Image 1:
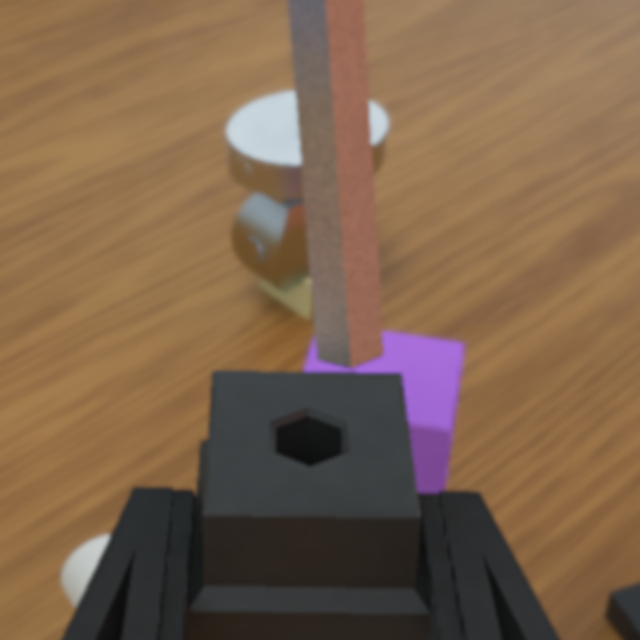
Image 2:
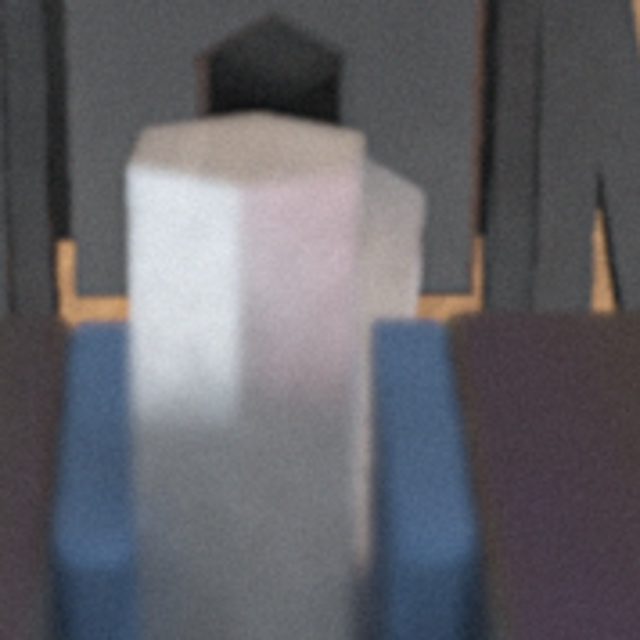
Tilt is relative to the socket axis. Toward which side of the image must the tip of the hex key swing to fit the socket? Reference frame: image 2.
Left
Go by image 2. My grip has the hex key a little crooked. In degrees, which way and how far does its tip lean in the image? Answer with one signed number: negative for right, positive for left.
-5°
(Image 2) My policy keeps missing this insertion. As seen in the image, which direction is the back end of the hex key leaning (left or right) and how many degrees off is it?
Left, 5 degrees
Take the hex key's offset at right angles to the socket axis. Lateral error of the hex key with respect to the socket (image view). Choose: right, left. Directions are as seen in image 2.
Right
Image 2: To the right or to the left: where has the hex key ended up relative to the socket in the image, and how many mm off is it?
To the right, 3.3 mm
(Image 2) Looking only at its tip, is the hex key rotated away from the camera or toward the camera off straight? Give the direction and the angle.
Away from the camera, 6°
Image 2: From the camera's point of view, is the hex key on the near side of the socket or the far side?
The far side.
